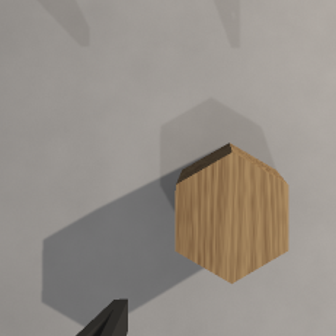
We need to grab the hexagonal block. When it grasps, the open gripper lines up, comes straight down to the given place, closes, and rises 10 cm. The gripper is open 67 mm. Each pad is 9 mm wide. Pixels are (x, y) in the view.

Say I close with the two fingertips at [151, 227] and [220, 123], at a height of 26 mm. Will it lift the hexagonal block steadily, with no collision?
No
